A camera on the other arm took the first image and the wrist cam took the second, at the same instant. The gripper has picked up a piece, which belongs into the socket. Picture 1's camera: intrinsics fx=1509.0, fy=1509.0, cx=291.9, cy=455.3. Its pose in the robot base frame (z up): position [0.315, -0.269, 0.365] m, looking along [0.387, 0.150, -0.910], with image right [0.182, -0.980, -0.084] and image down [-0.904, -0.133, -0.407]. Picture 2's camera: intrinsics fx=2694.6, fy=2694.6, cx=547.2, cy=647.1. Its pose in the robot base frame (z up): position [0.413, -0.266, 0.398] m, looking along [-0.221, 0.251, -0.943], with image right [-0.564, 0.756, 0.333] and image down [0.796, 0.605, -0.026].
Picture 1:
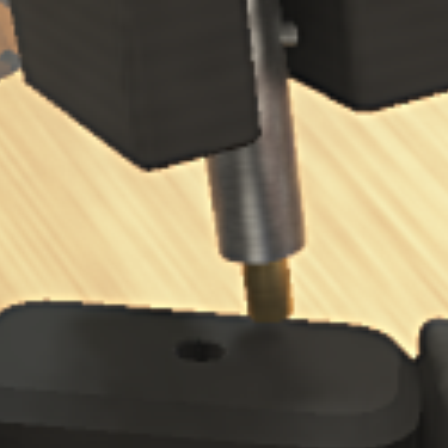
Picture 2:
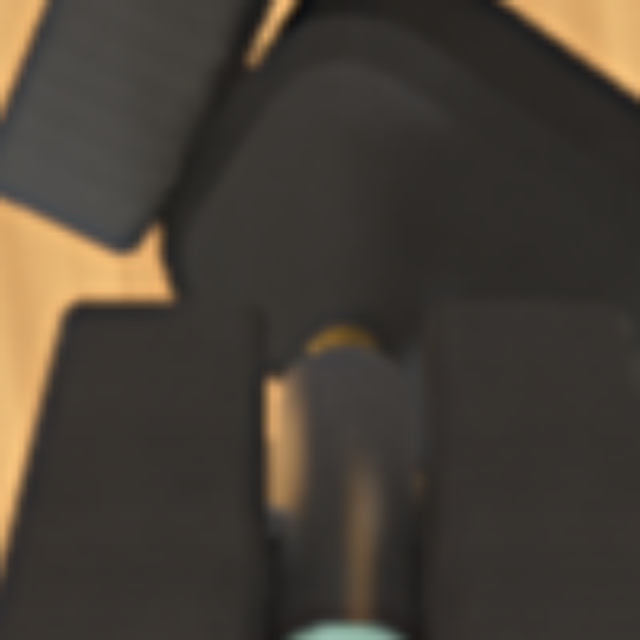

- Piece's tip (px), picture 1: (271, 313)
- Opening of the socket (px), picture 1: (200, 349)
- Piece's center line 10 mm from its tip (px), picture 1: (256, 200)
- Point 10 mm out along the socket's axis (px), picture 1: (202, 232)
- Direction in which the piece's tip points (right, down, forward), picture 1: [0.11, 0.86, 0.50]
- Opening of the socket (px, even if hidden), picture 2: (473, 339)
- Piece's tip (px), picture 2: (345, 358)
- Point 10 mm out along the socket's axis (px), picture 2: (452, 411)
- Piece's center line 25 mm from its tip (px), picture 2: (345, 585)
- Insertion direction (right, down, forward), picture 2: [0.09, -0.47, 0.88]
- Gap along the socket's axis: 1.7 mm
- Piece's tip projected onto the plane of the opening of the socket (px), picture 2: (349, 346)
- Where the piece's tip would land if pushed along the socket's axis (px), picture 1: (270, 332)

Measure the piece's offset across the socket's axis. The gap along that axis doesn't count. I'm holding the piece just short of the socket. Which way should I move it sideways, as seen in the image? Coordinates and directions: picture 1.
Left.

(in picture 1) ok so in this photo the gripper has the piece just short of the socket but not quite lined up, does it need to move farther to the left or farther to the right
farther to the left

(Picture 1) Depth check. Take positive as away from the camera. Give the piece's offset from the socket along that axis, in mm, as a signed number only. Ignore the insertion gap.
+3.9

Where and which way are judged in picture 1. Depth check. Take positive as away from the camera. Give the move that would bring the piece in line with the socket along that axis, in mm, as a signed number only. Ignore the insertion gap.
-3.9
